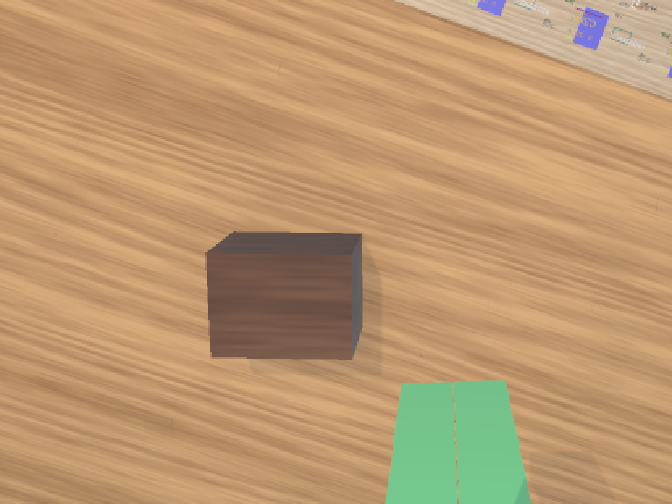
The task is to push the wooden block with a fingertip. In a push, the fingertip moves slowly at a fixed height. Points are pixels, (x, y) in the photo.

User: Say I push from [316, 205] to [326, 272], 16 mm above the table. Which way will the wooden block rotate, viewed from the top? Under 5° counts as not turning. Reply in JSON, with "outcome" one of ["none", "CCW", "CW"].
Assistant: {"outcome": "CW"}
